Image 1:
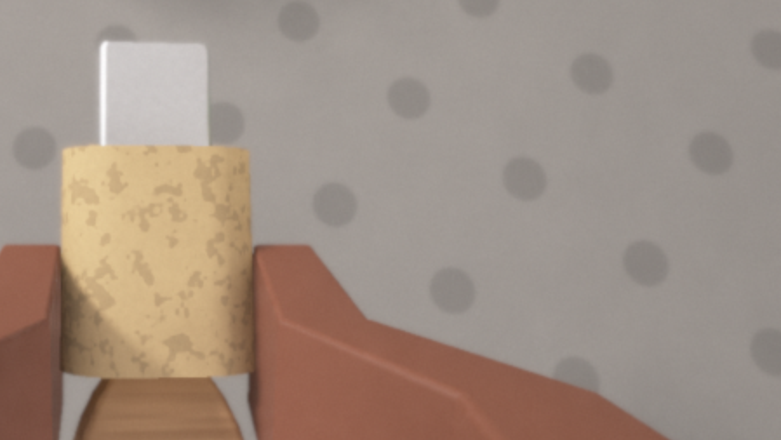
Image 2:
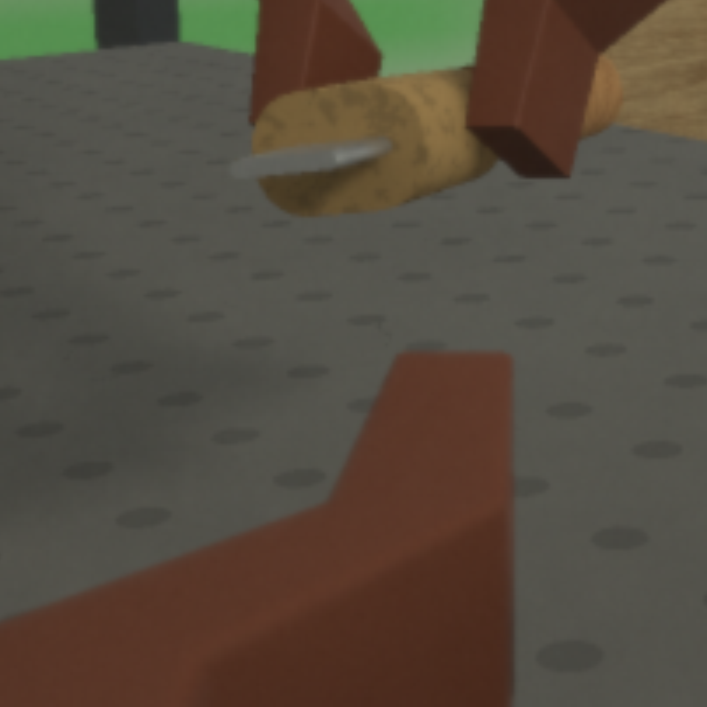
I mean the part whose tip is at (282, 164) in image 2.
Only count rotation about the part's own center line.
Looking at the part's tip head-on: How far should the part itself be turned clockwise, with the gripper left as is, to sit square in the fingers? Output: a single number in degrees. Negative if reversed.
+7
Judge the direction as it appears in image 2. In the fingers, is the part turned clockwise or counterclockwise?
Counterclockwise
